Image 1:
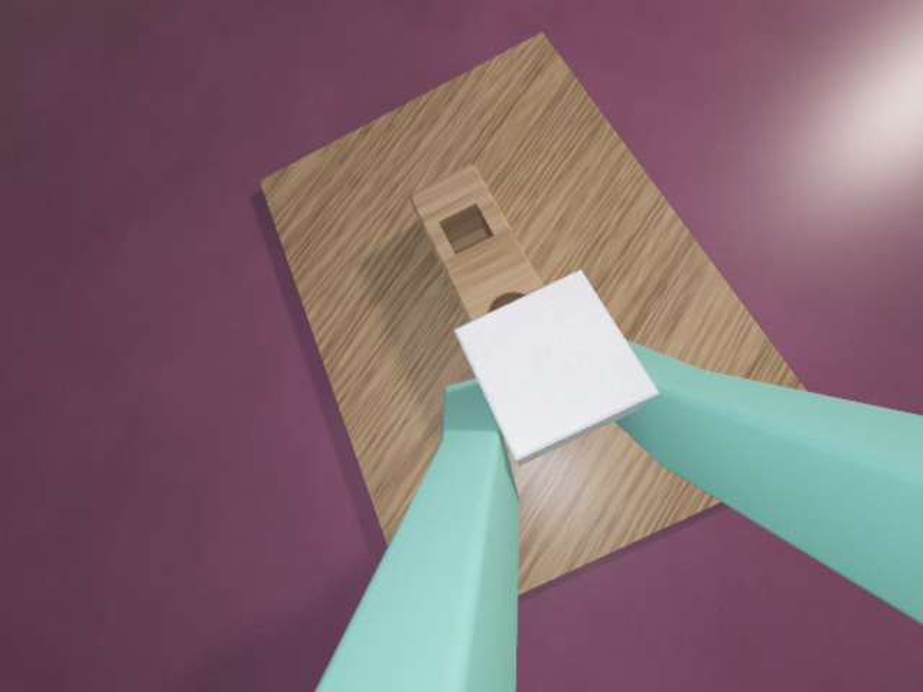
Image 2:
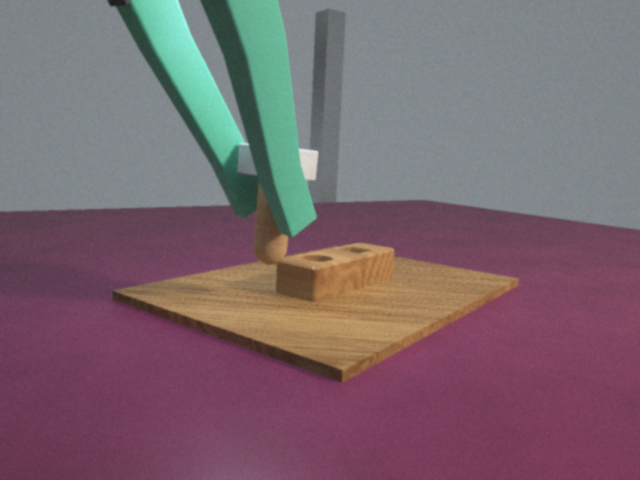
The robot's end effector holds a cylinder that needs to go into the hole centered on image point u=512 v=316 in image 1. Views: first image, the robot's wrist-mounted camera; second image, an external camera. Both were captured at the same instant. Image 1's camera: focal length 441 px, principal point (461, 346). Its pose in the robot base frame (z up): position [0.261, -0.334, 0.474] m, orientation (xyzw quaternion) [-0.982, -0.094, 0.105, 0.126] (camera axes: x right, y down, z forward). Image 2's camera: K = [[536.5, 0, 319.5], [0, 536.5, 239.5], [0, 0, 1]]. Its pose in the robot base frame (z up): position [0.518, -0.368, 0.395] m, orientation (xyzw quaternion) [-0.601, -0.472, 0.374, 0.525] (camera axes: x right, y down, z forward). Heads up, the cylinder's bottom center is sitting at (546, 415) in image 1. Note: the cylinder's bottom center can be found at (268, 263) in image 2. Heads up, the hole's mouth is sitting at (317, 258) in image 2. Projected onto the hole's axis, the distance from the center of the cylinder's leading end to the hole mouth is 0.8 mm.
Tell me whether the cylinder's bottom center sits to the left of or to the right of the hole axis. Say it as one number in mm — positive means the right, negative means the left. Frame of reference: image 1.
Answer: +9.5
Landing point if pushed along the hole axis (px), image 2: (268, 265)
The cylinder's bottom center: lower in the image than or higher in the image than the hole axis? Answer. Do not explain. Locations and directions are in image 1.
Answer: Lower
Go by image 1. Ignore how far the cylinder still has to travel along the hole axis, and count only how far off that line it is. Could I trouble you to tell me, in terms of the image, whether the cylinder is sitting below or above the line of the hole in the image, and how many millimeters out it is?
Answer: Below, 32.8 mm
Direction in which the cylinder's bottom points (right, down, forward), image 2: [-0.10, 0.98, 0.15]
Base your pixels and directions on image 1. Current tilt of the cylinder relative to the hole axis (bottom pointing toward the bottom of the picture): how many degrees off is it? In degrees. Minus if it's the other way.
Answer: +3
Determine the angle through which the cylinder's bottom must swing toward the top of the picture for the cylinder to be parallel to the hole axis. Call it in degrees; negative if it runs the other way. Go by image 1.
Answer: +3
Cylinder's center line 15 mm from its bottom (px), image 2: (271, 234)
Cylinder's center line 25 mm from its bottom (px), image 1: (547, 397)
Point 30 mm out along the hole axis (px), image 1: (504, 278)
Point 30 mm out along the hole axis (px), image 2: (319, 203)
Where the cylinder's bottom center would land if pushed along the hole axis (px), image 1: (546, 415)
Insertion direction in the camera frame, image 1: [0.18, 0.27, 0.95]
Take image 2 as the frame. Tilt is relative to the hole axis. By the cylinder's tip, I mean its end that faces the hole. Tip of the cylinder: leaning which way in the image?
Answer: Left
